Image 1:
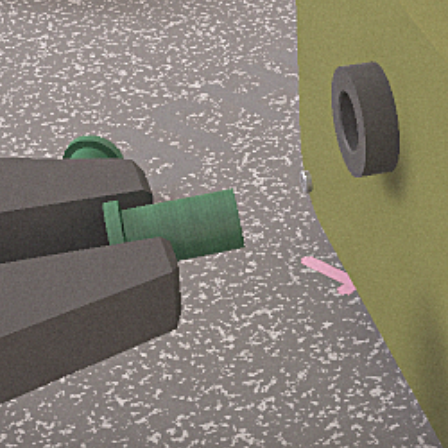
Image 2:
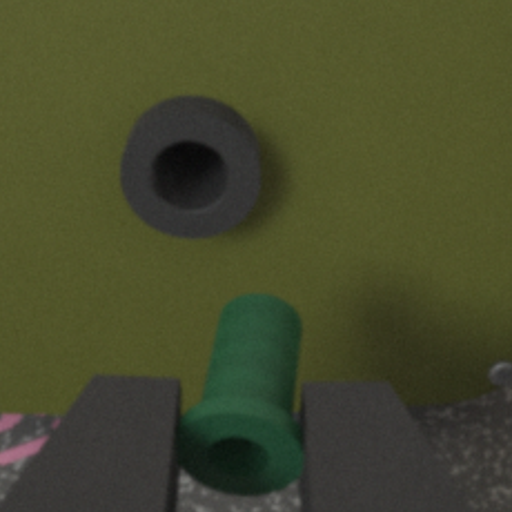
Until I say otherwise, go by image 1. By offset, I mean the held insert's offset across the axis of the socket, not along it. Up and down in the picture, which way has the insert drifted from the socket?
Down
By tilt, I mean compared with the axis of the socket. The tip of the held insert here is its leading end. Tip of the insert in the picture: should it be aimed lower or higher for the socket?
lower
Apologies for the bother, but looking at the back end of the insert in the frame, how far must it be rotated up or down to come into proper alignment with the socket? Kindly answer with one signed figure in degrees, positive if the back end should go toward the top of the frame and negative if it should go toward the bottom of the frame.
+2°
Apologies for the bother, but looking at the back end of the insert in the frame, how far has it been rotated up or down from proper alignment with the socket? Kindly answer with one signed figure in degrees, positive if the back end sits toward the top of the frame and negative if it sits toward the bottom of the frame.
-2°
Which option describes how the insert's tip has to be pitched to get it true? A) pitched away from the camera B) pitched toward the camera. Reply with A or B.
A
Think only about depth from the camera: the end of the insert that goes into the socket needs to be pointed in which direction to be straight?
Away from the camera
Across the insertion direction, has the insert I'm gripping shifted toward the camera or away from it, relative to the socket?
It has shifted toward the camera.
